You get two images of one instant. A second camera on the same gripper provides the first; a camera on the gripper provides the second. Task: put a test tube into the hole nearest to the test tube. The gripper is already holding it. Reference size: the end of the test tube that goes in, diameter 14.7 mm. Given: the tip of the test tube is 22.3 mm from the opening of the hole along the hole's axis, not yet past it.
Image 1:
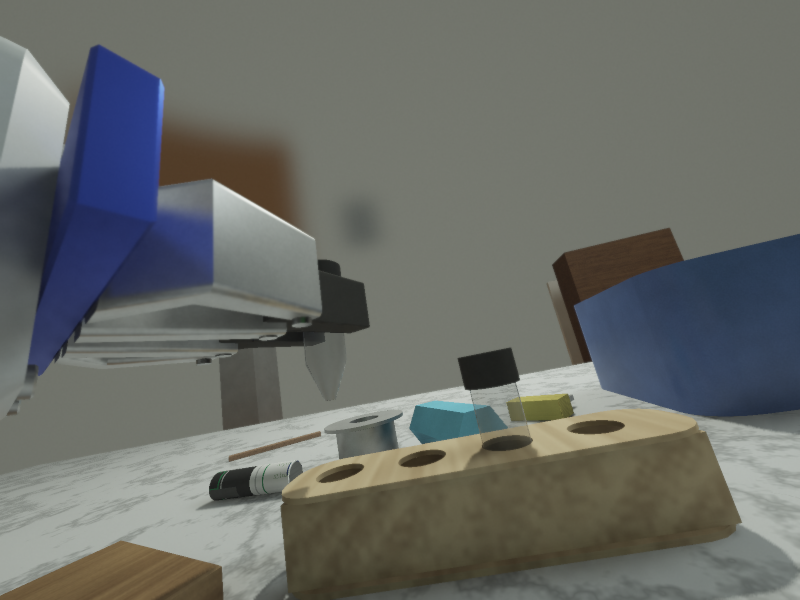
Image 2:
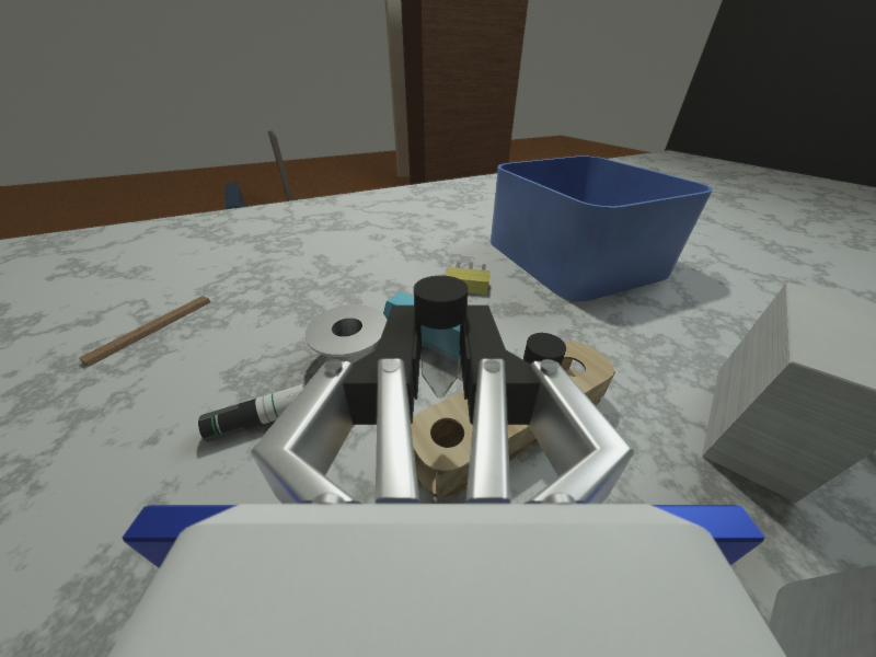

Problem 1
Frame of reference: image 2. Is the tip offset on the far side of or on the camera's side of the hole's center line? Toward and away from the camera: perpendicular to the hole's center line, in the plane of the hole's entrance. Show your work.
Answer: Image 2: tip at (440, 394), hole at (447, 432)
Image 1: tip at (330, 400), hole at (340, 472)
Let g be the gap along the axis, d the offset away from image 2's camera, and s the offset to the right in image 2
s ≈ -3.4 mm
In image 2 it looks 14.4 mm out along the axis: 0.56 g + 0.83 d + 0.02 s = 14.4
In image 1 it looks 22.6 mm out along the axis: 0.97 g + 0.15 d - 0.2 s = 22.6
Solving: g = 22.2 mm, d = 2.4 mm
So: Far side
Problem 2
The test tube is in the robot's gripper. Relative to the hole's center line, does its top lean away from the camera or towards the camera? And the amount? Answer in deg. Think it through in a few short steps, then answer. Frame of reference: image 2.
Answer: Tip at (440, 394)
30 mm back along its center line: (440, 336)
If it were straight, that would be at (440, 339)
The difference has a component of 2.6 px away from the camera
At about 1.82 px/mm, that's 2.6 / 1.82 = 1.4 mm
Its top leans asin(1.4 / 30) = 3° that way, so its tip points towards the camera
So: Away, 3 degrees
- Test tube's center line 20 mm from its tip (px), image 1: (324, 343)
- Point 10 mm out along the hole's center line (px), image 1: (335, 439)
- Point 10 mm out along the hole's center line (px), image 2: (447, 418)
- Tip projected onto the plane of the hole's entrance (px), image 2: (440, 427)
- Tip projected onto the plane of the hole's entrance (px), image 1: (339, 469)
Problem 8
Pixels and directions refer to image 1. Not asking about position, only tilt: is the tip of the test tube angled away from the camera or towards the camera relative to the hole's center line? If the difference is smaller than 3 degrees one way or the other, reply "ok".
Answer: ok
